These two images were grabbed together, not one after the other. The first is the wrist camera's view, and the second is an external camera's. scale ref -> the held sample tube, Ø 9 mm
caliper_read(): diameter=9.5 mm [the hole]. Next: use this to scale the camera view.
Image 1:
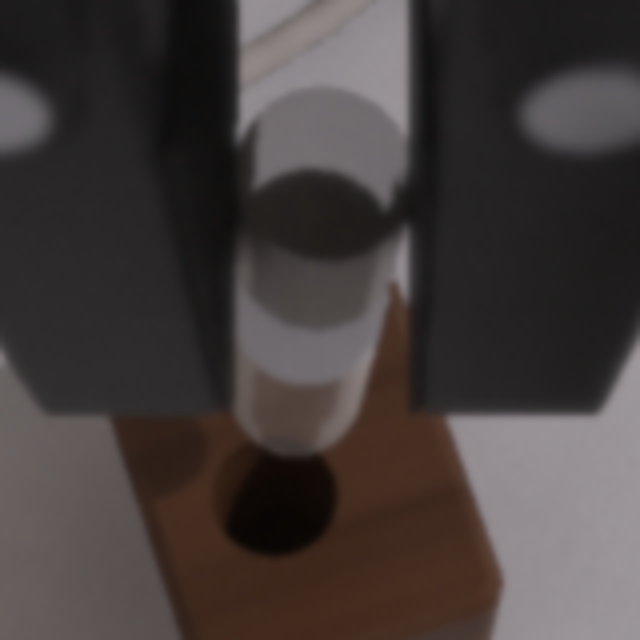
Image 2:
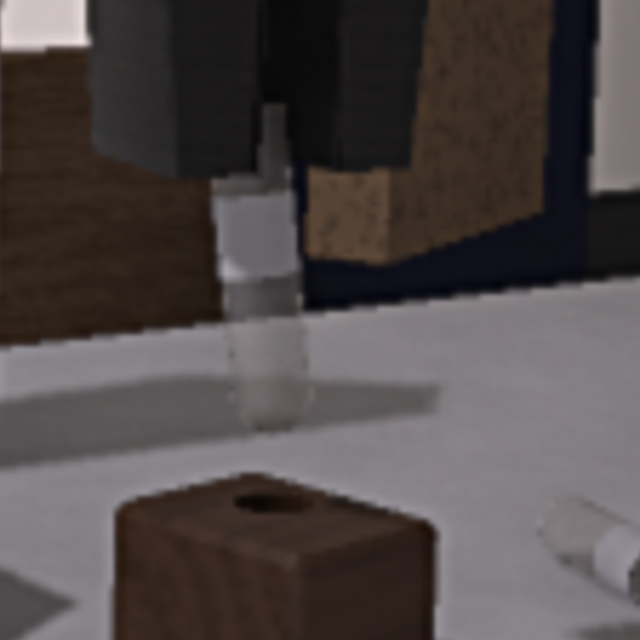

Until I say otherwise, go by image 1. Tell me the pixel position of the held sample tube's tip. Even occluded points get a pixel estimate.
[292, 407]

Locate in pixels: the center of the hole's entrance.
[274, 496]

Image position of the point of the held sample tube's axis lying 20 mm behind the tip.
[307, 301]

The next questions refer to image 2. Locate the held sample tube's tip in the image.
[275, 432]

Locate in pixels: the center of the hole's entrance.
[273, 503]

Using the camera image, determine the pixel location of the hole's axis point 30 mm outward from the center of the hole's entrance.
[282, 248]

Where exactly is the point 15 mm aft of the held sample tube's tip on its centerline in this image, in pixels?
[263, 303]

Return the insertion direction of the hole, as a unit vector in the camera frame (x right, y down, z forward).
[-0.04, 0.99, 0.15]

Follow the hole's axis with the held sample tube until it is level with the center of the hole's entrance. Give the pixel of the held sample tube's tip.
[272, 511]

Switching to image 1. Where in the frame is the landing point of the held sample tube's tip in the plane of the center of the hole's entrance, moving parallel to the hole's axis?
[298, 456]

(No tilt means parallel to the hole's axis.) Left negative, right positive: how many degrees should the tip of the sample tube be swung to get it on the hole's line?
5°

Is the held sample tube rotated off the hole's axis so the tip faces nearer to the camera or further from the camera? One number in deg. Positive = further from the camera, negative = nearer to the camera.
6

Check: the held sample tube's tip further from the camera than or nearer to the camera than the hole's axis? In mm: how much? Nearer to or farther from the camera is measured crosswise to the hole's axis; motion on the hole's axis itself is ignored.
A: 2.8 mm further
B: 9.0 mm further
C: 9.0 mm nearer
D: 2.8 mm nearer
A

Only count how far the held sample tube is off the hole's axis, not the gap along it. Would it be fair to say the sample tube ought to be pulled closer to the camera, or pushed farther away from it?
pulled
